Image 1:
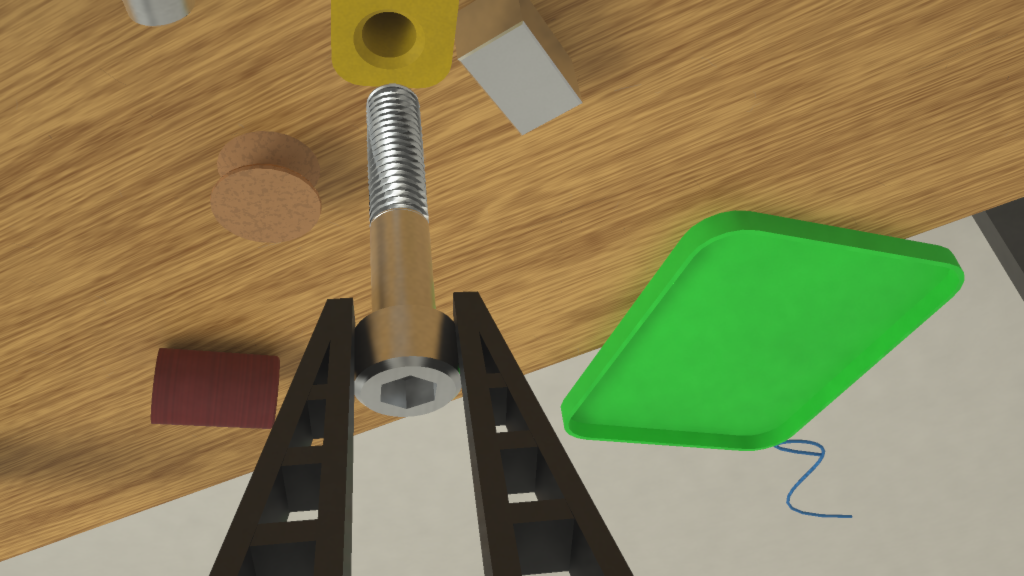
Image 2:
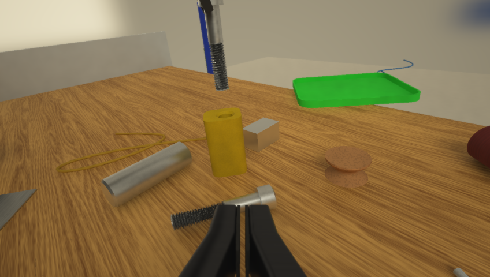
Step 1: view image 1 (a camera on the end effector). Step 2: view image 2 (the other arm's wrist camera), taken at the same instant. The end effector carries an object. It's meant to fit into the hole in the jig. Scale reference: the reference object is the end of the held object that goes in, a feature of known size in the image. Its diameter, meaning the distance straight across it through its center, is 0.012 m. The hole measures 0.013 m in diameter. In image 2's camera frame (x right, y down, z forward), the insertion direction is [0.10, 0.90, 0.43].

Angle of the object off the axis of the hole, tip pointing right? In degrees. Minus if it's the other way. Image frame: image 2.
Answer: -0.1
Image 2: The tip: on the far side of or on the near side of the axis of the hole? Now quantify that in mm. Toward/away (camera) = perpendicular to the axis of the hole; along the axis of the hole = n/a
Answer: 0 mm
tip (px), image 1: (392, 103)
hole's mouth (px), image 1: (389, 40)
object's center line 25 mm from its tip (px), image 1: (397, 182)
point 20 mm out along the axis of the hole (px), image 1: (392, 94)
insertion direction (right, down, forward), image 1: [-0.12, -0.78, 0.61]
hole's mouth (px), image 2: (225, 114)
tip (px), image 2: (222, 89)
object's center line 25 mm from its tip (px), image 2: (218, 59)
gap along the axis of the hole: 23 mm
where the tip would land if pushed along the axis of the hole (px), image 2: (225, 114)
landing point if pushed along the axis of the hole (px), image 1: (389, 41)
